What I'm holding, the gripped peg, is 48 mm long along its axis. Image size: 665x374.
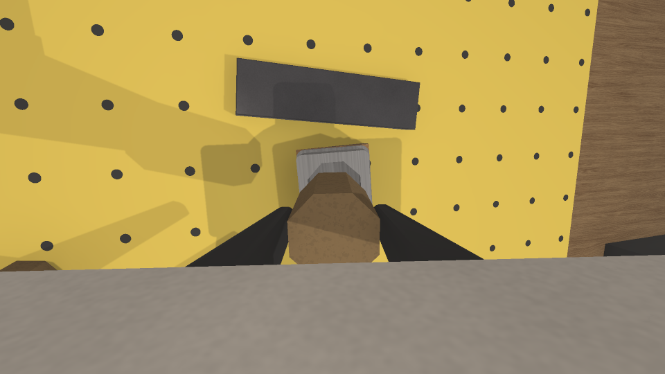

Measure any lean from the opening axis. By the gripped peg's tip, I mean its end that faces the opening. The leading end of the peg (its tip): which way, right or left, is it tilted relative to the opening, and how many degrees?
Left, 2°
